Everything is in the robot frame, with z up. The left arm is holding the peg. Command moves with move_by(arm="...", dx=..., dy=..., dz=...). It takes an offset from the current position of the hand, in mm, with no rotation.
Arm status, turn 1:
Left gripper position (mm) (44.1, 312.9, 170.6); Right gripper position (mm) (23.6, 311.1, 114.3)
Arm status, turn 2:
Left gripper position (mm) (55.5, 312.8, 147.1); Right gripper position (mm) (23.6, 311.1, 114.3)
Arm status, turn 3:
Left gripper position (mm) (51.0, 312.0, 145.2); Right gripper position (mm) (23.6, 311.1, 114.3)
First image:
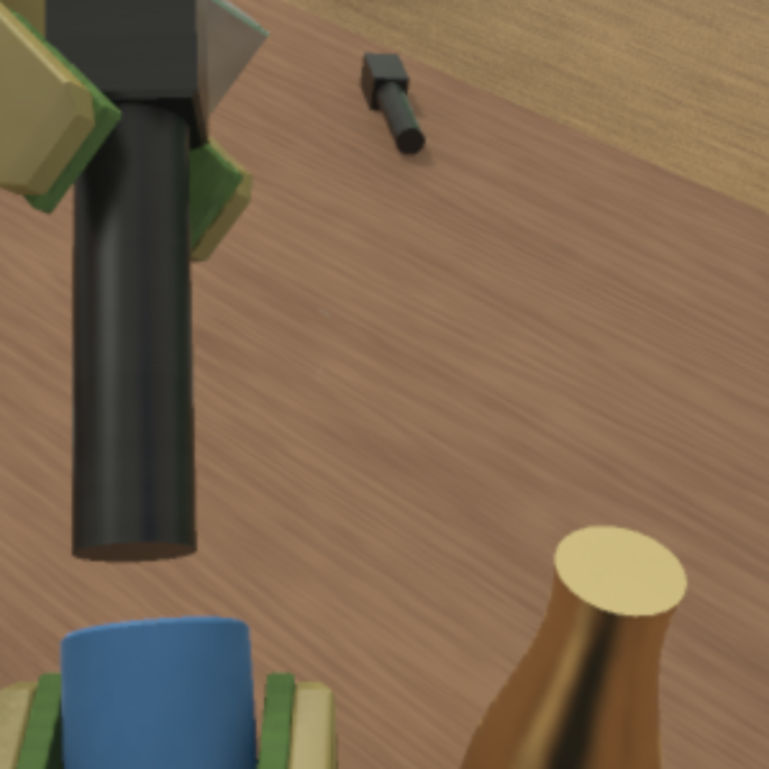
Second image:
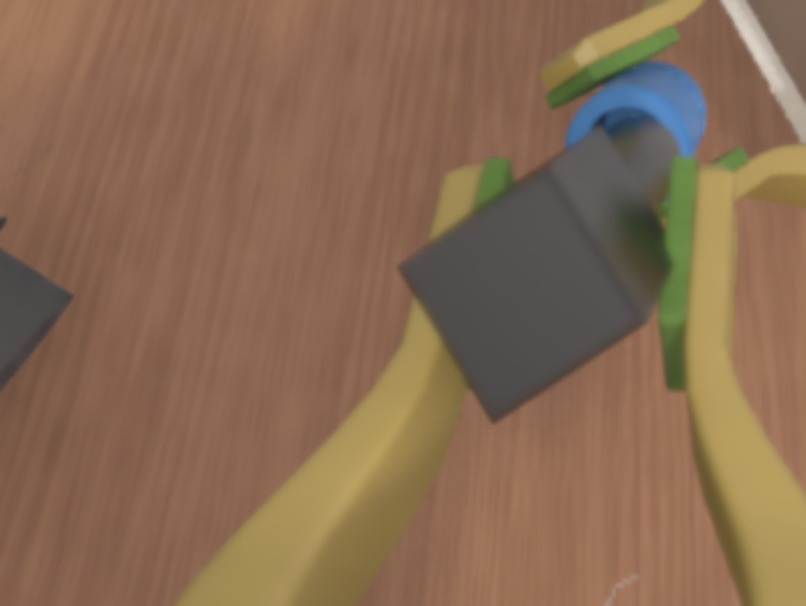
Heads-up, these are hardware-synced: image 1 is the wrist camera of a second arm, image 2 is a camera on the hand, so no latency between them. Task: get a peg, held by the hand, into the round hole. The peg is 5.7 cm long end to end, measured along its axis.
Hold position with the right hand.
move_by(arm="right", dx=0.0, dy=0.0, dz=0.0)
